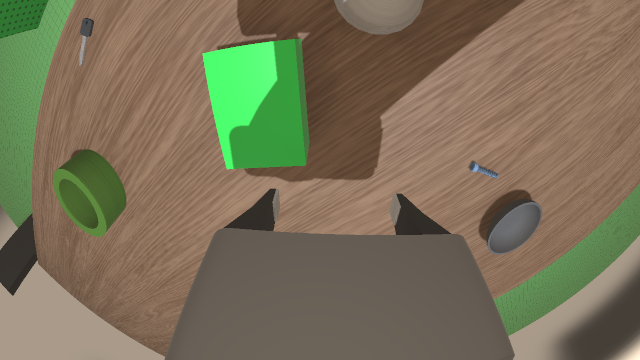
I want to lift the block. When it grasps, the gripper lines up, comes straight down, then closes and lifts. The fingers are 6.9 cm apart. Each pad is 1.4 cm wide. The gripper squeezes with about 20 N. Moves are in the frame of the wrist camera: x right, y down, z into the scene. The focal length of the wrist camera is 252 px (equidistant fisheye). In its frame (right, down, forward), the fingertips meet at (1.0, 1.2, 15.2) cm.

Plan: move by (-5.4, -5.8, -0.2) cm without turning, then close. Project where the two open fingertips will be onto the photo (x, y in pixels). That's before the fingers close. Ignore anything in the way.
(202, 108) and (304, 107)

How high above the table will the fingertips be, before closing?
4.7 cm

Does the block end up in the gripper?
No.

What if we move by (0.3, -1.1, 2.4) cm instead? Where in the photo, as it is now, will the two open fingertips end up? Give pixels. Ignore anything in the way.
(288, 179) and (385, 183)

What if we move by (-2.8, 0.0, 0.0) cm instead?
(236, 197) and (347, 202)

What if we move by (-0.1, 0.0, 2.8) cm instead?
(284, 195) and (379, 198)

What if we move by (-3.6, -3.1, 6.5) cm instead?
(251, 156) and (329, 159)

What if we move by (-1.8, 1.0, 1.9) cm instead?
(259, 210) and (358, 214)

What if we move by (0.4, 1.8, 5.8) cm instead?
(294, 214) and (376, 217)

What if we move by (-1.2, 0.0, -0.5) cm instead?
(258, 198) and (374, 202)

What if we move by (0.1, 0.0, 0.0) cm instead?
(281, 197) and (393, 201)
